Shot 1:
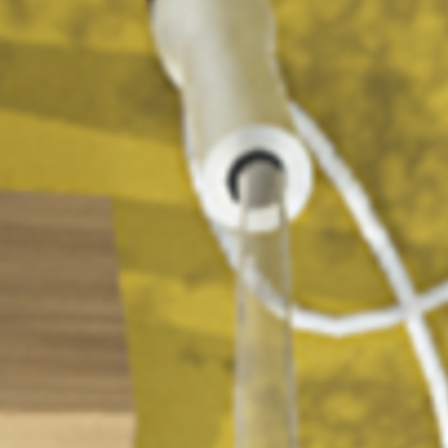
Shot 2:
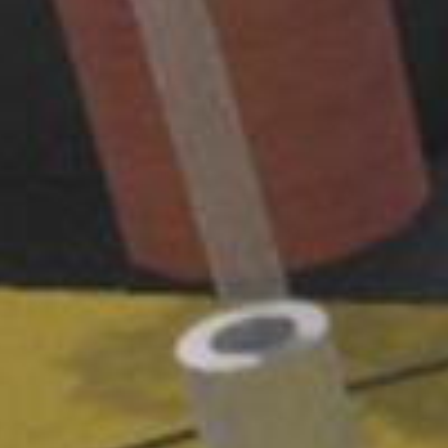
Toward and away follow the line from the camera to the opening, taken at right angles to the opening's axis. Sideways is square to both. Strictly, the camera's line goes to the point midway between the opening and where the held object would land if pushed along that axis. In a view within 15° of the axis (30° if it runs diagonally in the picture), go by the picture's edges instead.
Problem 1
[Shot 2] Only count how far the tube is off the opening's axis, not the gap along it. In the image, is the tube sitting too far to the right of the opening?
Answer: Yes
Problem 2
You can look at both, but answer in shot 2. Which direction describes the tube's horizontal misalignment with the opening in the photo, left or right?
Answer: Right
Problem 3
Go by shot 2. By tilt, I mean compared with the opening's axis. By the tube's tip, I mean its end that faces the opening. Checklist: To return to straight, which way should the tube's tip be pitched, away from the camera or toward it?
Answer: The tip should be pitched 8° away from the camera.
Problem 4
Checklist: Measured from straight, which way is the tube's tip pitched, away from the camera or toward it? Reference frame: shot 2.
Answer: The tip is pitched 8° toward the camera.
